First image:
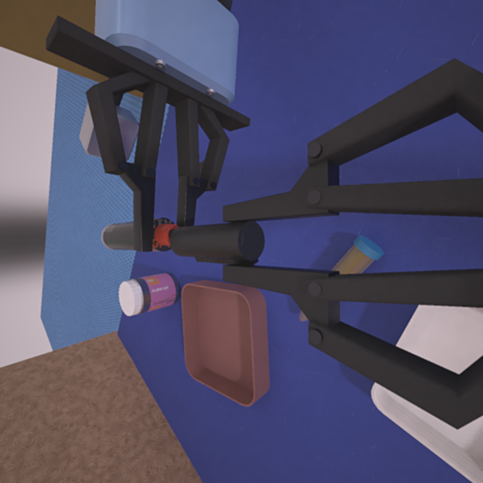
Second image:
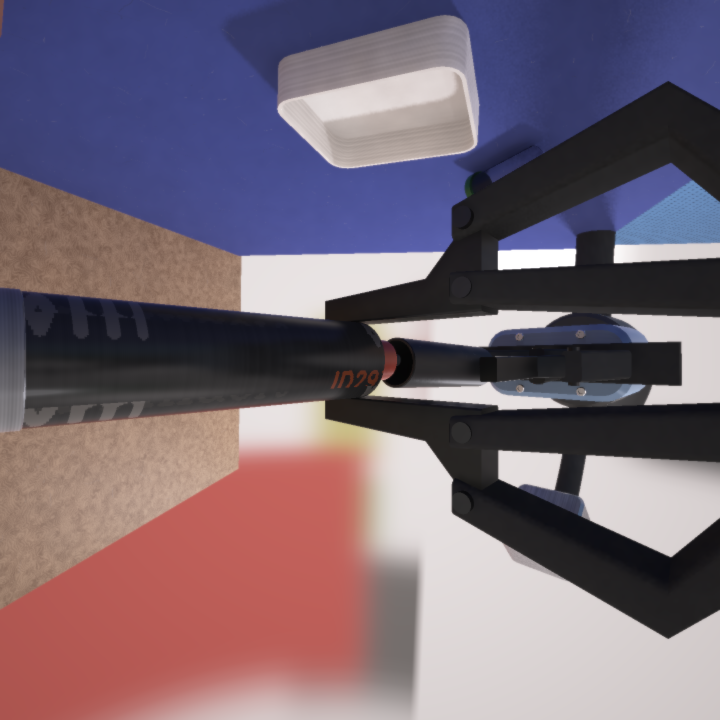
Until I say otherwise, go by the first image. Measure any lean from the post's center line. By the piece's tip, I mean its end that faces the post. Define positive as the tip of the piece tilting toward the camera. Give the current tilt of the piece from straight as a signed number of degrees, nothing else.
-2

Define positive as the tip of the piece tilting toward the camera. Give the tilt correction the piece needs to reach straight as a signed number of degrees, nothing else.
2

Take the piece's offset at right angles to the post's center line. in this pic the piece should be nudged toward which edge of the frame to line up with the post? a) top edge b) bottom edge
a

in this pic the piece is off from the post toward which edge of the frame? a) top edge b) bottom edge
b

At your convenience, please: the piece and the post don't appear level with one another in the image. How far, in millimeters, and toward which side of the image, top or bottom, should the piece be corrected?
Toward the top, 4.5 mm

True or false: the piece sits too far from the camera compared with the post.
False

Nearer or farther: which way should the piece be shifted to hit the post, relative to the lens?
Farther

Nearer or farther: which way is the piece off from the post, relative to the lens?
Nearer
